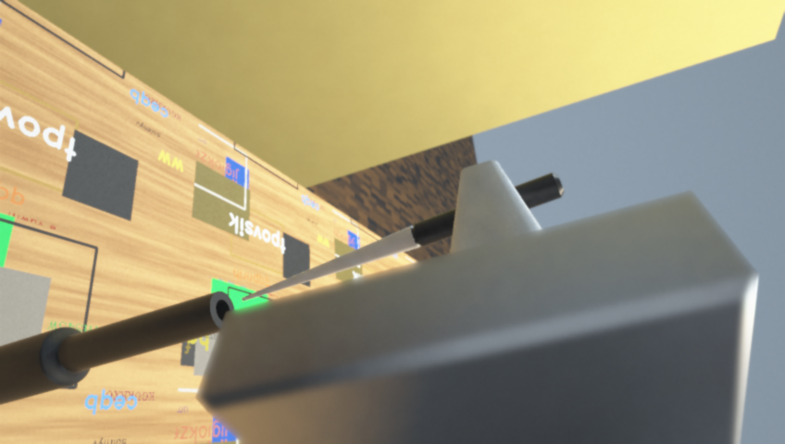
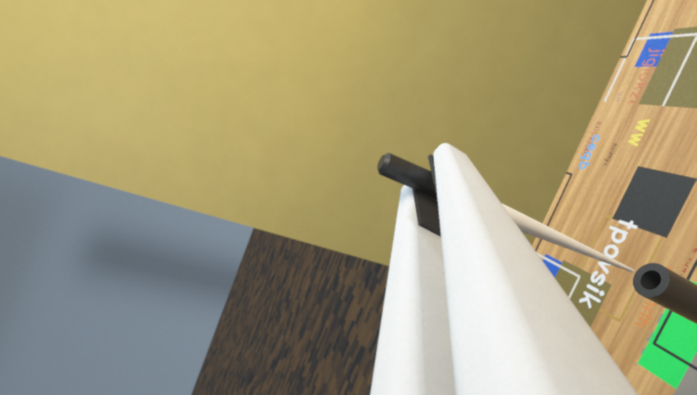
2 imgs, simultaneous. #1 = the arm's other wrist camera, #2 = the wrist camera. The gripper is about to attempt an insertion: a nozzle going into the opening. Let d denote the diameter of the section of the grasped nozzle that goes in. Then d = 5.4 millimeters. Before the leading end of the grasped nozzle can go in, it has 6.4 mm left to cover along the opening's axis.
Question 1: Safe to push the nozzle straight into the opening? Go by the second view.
No. Swing the nozzle's tail end 4° toward the top of the picture, pivoting on its tip. Shift the nozzle 1 mm toward the viewer. Then guide it straight in.
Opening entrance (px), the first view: [223, 310]
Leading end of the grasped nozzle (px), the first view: [242, 299]
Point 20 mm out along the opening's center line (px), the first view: [287, 291]
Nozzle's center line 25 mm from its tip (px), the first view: [322, 270]
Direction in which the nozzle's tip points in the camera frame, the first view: [-0.90, 0.34, 0.29]
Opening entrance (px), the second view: [650, 279]
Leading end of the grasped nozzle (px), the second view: [632, 270]
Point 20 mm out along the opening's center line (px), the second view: [605, 255]
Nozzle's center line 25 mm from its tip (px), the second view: [568, 243]
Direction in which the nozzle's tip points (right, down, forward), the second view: [0.89, 0.36, 0.27]
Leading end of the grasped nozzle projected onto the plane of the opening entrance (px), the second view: [646, 278]
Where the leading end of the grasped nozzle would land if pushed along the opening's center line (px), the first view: [222, 305]

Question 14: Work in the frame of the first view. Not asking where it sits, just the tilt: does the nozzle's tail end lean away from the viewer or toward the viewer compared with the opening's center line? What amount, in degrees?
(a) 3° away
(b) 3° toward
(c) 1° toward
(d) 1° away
b

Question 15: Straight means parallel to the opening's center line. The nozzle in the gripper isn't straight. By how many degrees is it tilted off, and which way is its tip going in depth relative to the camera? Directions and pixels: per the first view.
3°, tip away from the camera

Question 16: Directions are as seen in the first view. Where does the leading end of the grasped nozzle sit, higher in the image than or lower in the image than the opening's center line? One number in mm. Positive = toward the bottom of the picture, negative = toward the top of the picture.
-1
